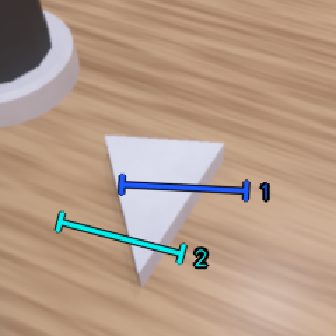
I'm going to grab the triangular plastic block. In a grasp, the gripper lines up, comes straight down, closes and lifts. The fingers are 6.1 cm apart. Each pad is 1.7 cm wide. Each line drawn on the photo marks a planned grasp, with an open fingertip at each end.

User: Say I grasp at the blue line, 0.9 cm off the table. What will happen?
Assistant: A finger hits the triangular plastic block on the way in.
